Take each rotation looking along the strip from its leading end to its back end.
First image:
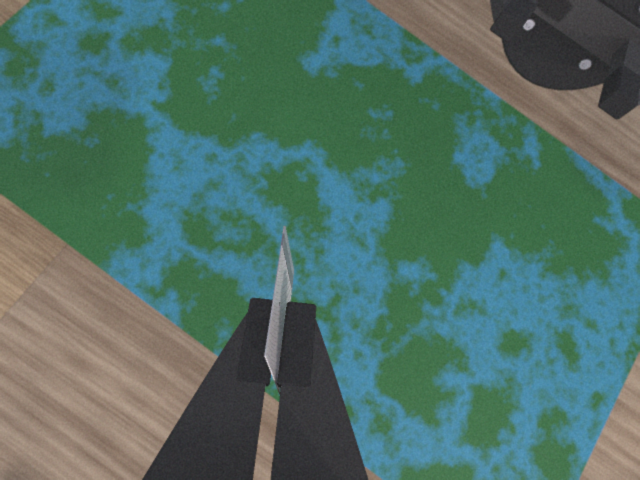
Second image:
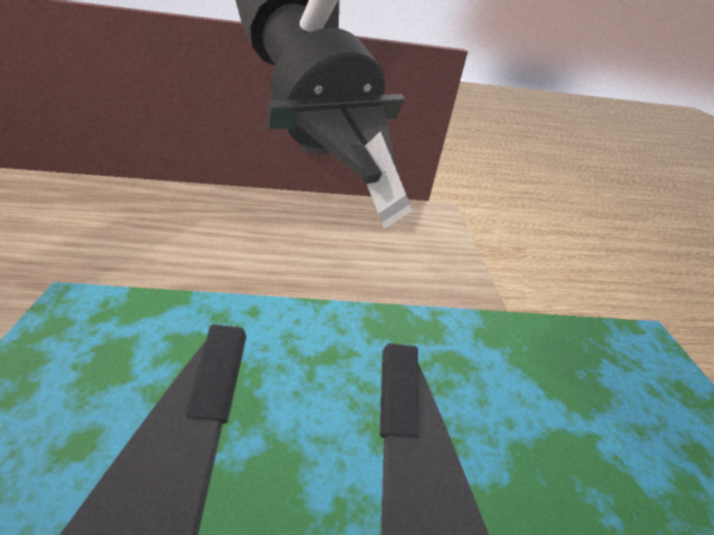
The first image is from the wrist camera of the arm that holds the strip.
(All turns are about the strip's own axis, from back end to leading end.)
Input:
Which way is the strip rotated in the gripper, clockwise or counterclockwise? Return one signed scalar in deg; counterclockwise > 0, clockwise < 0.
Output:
-13
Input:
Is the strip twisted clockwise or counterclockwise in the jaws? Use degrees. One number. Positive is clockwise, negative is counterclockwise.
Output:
13
